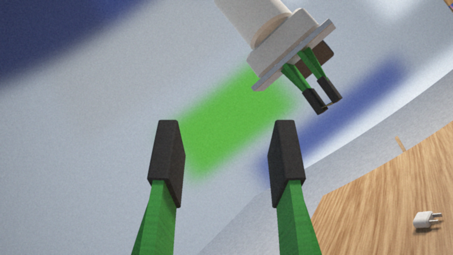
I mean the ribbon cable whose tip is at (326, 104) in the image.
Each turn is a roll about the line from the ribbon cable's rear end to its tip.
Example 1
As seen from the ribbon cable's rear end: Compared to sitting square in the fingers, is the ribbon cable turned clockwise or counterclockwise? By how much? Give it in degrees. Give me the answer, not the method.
counterclockwise, 10 degrees
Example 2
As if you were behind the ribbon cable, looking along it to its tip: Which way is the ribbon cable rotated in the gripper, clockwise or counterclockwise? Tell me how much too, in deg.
counterclockwise, 10 degrees
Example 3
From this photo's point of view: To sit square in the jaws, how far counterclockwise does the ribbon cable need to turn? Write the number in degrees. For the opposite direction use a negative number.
10
